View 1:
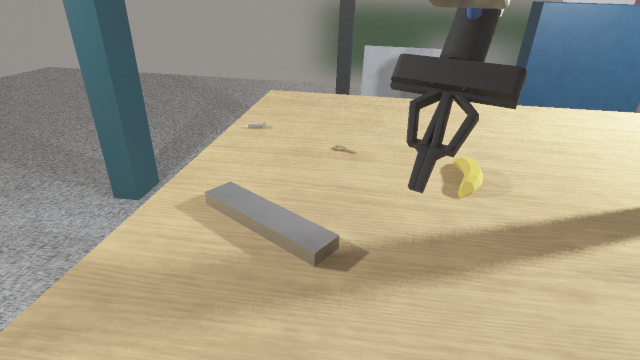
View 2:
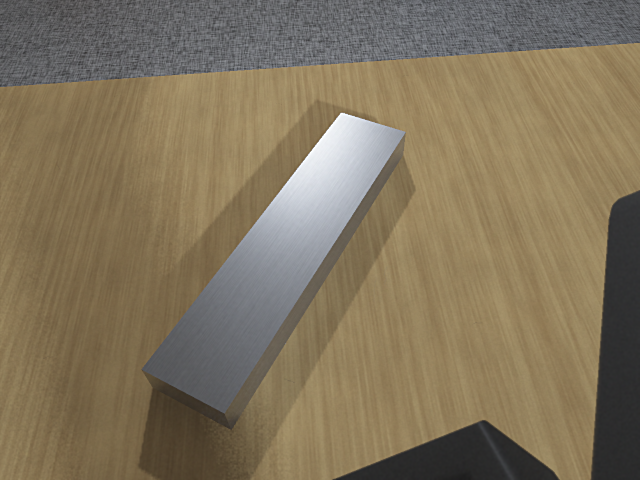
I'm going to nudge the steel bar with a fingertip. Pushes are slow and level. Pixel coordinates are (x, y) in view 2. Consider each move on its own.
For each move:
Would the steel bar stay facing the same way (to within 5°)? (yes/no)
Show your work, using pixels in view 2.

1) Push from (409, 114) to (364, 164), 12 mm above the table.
Center of mass: (296, 242)
Looking along the push, its line passes 1 mm left of the center of mass.
That leaves almost no lever to turn it.
Answer: yes

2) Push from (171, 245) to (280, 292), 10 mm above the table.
Center of mass: (296, 242)
Looking along the push, its line passes 31 mm right of the center of mass.
Pushing on the right turns it counterclockwise.
Answer: no

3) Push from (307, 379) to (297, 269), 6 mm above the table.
Center of mass: (296, 242)
Looking along the push, its line passes 1 mm left of the center of mass.
The fingertip meets that side 56° from head-on, so it slides along it, and the force ends up left of the center of mass.
That turns it clockwise.
Answer: no

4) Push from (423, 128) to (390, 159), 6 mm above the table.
Center of mass: (296, 242)
The line of the push goes through the center of mass.
That leaves almost no lever to turn it.
Answer: yes

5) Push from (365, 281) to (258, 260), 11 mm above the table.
Center of mass: (296, 242)
Looking along the push, its line passes 17 mm left of the center of mass.
Pushing on the left turns it clockwise.
Answer: no
